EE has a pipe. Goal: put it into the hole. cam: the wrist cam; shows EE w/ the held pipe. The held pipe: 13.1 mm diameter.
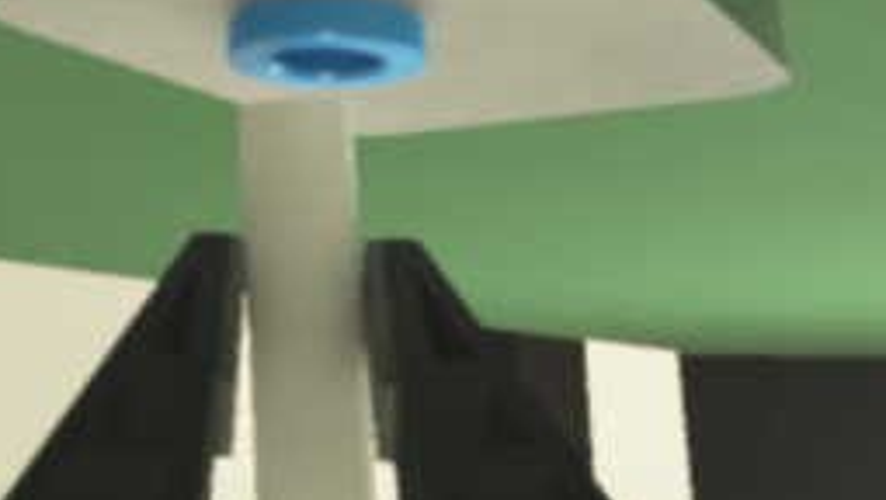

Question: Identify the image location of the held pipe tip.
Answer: (294, 104)
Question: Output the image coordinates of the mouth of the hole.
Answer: (326, 65)
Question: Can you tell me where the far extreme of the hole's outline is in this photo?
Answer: (325, 79)
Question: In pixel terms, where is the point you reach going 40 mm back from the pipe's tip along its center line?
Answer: (314, 480)
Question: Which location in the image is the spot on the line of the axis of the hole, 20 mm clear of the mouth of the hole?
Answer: (323, 239)
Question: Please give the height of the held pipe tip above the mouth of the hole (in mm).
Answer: 5 mm
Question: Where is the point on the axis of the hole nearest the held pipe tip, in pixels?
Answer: (325, 105)
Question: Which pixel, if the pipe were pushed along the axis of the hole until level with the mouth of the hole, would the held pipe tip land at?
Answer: (295, 64)
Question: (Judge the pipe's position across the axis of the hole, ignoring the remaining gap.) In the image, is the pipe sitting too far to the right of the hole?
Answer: No
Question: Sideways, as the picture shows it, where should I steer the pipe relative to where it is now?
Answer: Further right
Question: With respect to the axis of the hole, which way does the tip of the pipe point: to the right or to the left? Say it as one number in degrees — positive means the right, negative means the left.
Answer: -5
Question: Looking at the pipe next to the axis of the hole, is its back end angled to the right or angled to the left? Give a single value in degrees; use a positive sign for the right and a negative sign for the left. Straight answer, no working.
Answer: 5
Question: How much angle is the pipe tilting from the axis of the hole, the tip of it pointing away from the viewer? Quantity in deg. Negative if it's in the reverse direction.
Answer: -8
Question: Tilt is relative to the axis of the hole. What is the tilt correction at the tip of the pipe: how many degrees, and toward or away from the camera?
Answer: 8° away from the camera
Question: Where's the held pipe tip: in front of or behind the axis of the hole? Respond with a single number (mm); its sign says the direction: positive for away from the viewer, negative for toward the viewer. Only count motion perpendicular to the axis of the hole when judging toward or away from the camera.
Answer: 0
